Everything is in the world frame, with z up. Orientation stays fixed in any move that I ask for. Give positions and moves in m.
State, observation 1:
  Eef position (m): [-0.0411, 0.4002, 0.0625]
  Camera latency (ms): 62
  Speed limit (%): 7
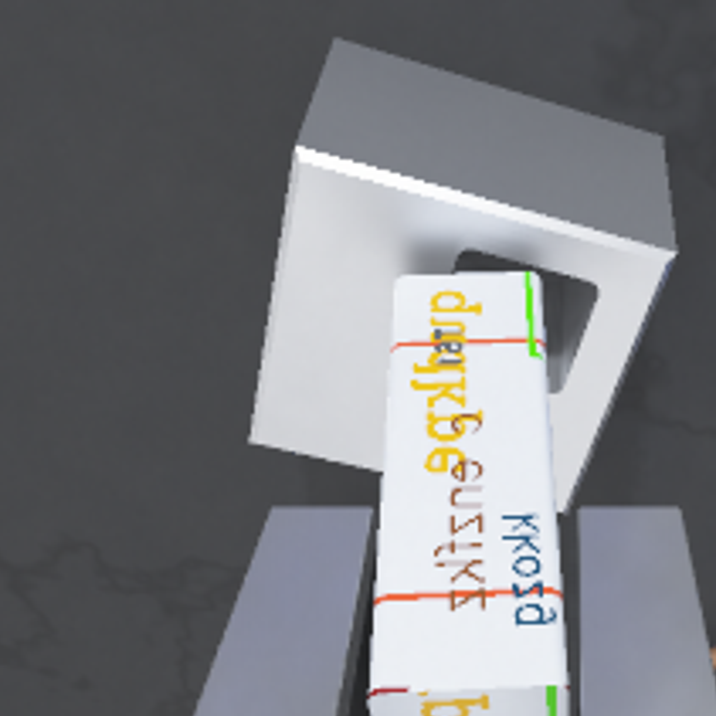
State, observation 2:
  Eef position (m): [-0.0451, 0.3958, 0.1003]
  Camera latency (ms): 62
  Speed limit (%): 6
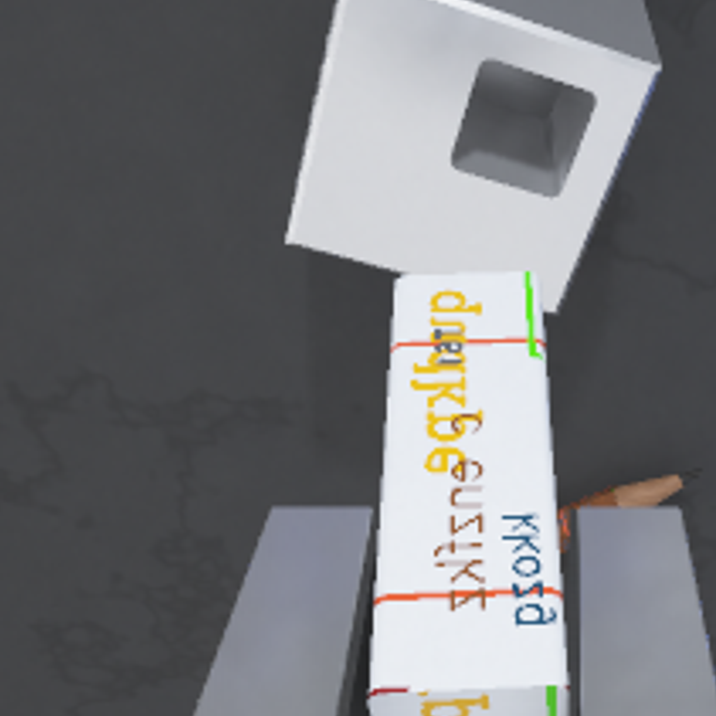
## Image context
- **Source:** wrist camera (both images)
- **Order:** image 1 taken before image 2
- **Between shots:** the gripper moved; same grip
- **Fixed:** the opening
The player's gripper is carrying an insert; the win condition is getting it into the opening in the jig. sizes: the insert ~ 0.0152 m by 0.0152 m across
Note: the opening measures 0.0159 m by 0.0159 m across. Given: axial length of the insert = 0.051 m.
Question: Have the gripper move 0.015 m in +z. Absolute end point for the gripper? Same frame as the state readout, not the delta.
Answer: [-0.0451, 0.3958, 0.1153]
